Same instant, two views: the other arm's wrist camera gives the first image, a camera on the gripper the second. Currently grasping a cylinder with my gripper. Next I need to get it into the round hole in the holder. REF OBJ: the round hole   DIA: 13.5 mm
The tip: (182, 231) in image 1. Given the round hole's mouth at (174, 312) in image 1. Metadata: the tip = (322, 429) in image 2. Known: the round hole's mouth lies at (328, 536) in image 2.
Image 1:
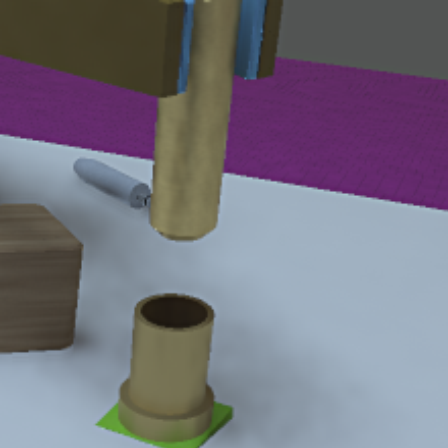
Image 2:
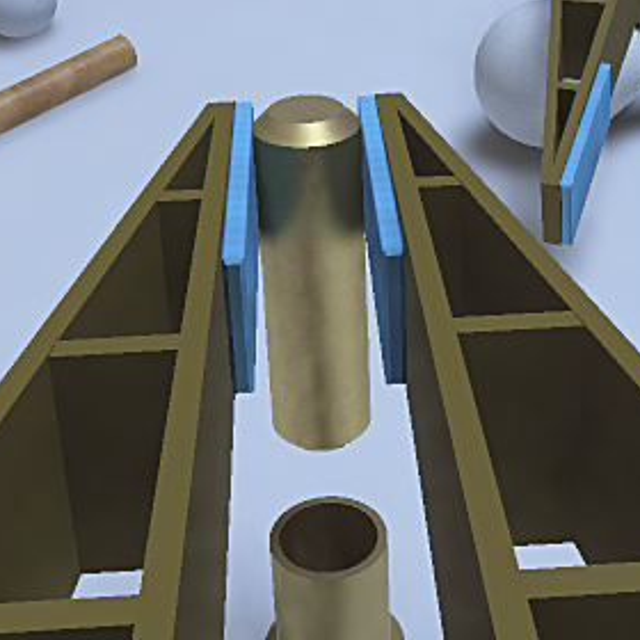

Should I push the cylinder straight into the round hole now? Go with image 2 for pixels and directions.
Yes. It's lined up and straight, so slide it straight in.
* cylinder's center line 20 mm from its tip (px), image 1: (191, 128)
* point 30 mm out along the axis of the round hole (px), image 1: (187, 167)
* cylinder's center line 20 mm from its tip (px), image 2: (315, 297)
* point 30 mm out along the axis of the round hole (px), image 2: (318, 348)
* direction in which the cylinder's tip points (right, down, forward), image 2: [0.04, 0.93, 0.37]
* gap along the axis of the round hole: 17.4 mm
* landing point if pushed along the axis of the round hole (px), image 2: (328, 535)
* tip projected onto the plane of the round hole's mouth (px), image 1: (174, 312)
